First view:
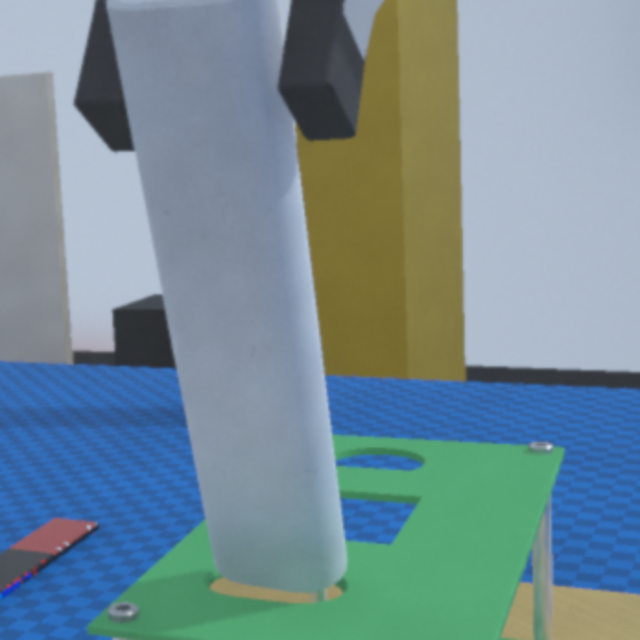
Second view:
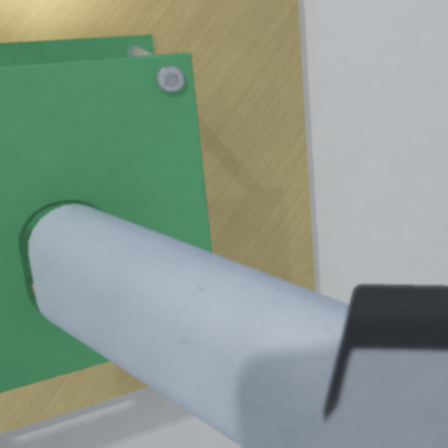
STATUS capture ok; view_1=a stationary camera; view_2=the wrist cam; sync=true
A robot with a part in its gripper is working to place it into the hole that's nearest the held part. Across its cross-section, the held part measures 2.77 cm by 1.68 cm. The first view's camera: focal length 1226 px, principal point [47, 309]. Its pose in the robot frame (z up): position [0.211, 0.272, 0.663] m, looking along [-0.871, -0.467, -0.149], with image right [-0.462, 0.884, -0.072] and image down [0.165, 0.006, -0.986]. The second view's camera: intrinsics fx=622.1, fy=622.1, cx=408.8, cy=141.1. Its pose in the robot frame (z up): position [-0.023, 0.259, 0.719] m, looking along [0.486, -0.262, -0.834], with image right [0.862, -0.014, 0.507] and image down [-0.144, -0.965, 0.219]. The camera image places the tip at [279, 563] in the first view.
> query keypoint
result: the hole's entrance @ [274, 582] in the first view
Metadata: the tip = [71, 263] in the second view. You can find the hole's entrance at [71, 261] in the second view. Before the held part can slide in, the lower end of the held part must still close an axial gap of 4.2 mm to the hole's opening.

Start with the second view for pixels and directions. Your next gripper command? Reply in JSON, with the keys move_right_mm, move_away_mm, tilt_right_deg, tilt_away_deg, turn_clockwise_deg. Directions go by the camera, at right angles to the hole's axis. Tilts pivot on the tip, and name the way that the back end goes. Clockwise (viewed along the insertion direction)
{"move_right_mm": 0.1, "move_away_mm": 1.3, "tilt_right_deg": -22, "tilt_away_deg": 3, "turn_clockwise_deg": -1}
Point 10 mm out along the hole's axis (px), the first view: [272, 535]
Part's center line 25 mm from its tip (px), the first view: [264, 467]
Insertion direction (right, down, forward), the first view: [0.07, 0.99, 0.15]
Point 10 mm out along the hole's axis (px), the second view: [73, 279]
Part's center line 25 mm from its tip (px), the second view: [129, 293]
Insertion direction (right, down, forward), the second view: [-0.51, -0.22, 0.83]
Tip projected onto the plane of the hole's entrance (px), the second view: [70, 256]
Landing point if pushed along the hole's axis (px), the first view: [280, 582]

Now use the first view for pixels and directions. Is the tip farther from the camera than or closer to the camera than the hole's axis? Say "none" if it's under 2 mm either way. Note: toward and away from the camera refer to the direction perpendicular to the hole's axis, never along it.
none
